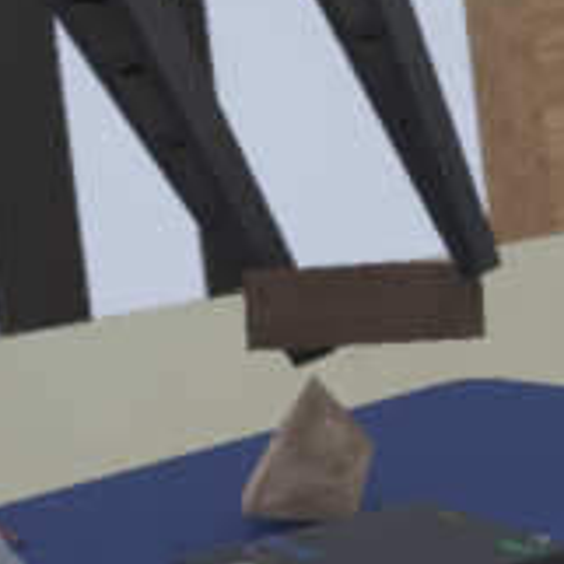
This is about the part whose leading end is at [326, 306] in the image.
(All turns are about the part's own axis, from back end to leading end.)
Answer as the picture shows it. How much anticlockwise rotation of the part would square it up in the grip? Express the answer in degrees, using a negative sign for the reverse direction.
+23
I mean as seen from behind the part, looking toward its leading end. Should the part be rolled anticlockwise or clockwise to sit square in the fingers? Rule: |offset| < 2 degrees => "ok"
clockwise
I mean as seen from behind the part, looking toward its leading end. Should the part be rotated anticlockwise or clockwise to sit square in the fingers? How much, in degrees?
clockwise, 23 degrees
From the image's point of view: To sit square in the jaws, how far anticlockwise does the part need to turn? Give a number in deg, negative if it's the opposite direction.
+23
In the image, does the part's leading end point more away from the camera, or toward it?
toward
